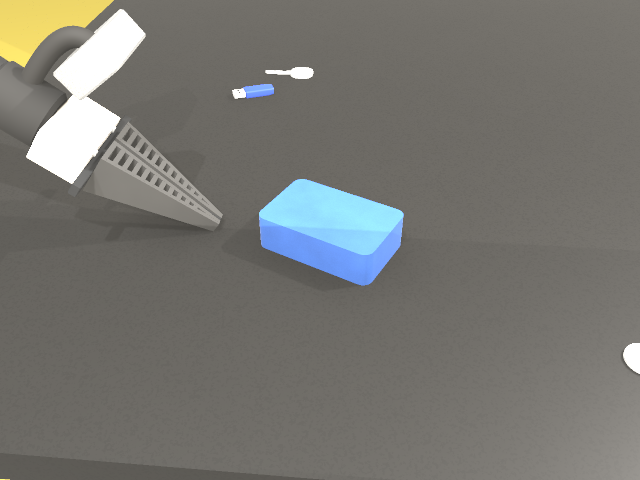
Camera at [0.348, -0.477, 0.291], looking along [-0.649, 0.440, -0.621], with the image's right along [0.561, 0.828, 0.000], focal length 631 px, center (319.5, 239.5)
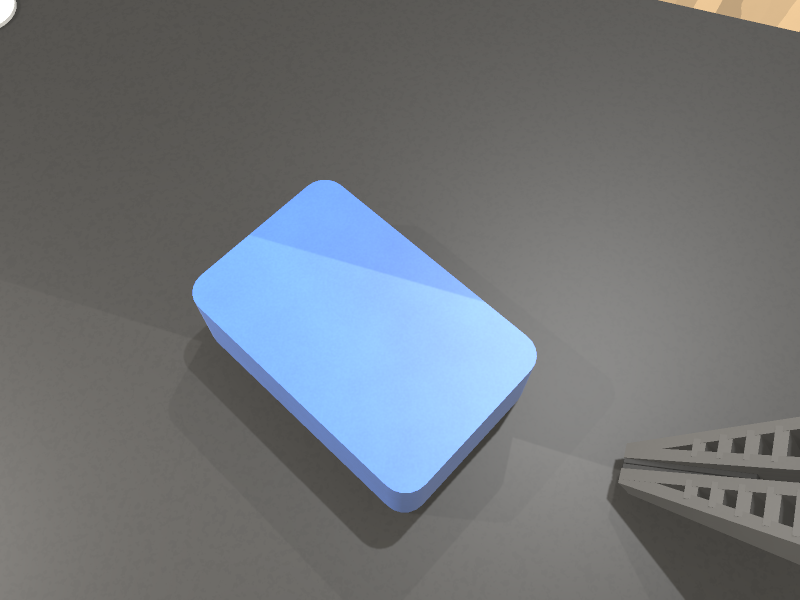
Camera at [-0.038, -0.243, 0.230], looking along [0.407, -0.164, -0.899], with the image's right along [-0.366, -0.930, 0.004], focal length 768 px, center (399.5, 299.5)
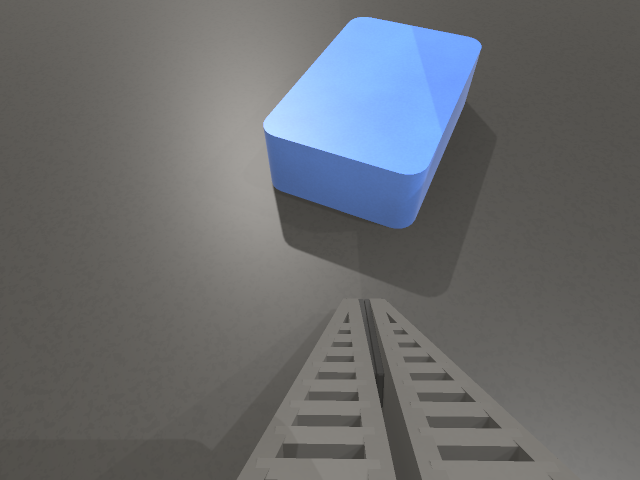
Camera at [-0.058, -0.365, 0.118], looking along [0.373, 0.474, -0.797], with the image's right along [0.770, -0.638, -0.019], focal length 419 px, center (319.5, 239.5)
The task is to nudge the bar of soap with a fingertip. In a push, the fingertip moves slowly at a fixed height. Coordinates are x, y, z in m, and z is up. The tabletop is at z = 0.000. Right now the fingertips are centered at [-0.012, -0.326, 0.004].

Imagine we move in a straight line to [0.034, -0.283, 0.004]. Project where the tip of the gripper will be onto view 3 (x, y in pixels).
[374, 167]

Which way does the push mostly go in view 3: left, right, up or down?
up

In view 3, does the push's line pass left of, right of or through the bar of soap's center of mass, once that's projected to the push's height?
Through it

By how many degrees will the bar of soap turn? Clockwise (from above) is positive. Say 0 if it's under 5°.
0
